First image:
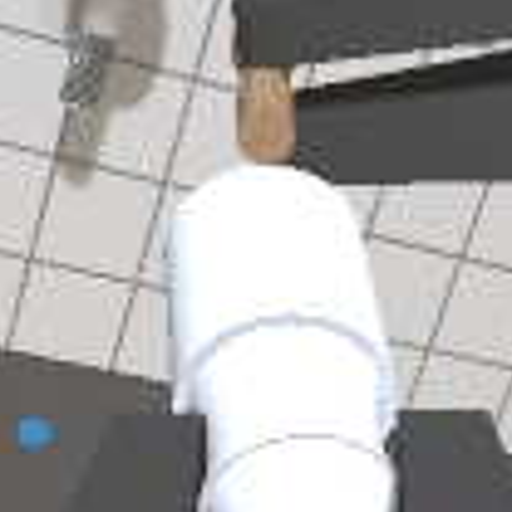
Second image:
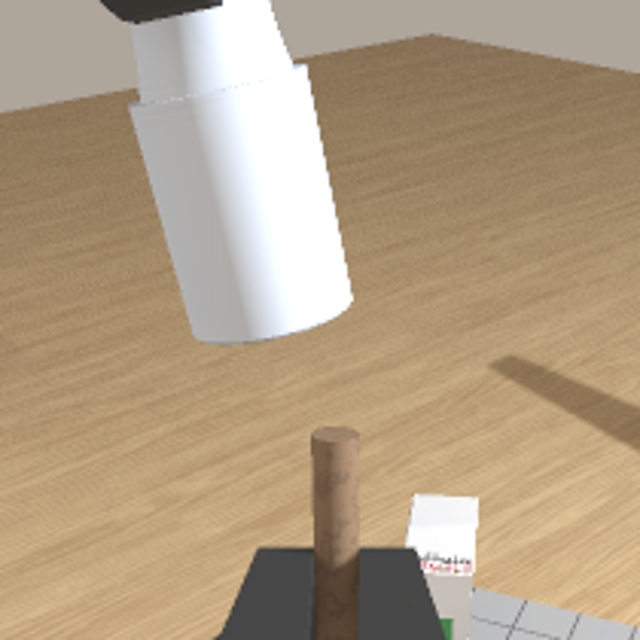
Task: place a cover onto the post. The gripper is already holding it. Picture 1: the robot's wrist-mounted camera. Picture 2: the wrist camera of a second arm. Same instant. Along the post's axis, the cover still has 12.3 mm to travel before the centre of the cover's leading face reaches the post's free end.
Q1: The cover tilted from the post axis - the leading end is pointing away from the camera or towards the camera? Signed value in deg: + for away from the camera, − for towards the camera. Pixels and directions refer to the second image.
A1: 3

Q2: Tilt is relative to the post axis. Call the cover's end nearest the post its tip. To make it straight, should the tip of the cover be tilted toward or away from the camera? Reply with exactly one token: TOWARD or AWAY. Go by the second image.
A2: TOWARD

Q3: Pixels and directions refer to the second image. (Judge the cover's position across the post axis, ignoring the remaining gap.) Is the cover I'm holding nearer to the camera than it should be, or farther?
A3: It's farther than it should be.

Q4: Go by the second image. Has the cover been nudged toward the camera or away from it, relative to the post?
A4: Away from it

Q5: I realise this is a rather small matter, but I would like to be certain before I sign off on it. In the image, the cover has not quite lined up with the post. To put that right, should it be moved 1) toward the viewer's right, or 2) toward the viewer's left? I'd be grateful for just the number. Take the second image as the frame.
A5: 1

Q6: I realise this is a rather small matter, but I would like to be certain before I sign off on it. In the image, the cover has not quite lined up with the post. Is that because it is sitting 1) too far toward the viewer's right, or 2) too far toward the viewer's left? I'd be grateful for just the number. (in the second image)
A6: 2

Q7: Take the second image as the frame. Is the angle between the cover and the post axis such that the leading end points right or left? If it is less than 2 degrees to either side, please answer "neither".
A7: Right

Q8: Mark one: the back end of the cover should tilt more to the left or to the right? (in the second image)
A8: right
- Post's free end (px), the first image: (265, 136)
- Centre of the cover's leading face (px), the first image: (263, 252)
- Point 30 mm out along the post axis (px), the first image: (266, 257)
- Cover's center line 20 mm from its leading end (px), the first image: (283, 389)
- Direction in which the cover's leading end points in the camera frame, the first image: [-0.13, -0.63, 0.76]
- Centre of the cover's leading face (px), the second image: (273, 317)
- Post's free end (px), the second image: (335, 433)
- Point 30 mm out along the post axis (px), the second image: (330, 130)
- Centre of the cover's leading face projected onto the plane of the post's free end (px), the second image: (277, 431)
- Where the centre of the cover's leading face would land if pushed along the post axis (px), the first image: (263, 204)

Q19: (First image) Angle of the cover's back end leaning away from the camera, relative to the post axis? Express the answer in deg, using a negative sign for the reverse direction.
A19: 11
